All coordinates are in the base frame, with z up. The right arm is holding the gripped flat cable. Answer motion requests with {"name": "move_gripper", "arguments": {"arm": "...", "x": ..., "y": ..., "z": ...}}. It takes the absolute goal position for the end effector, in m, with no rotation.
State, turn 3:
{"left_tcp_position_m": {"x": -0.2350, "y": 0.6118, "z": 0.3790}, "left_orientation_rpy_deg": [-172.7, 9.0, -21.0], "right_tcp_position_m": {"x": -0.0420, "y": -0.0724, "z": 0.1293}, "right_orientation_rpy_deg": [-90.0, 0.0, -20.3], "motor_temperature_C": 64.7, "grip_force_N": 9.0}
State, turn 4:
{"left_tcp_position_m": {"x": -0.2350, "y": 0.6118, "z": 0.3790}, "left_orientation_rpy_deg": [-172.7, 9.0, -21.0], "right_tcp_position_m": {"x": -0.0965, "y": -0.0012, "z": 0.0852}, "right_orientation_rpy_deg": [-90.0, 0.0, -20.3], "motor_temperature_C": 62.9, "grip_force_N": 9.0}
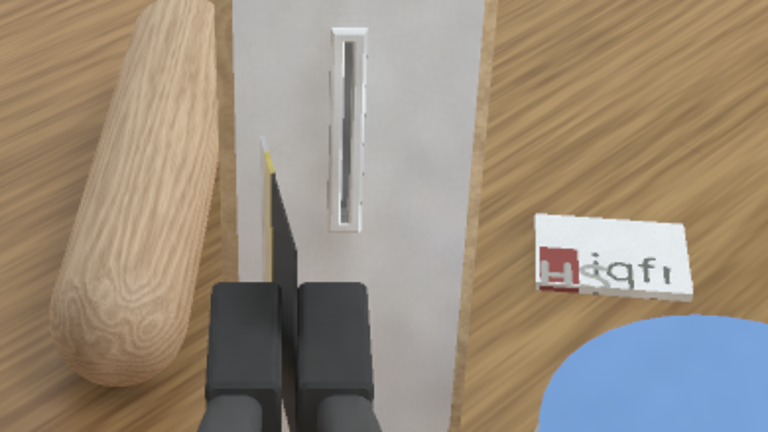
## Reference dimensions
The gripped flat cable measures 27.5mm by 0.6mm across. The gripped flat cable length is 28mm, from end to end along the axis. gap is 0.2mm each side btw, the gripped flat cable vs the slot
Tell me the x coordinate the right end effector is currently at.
-0.0965 m
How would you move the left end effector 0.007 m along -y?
{"name": "move_gripper", "arguments": {"arm": "left", "x": -0.2350, "y": 0.6048, "z": 0.3790}}
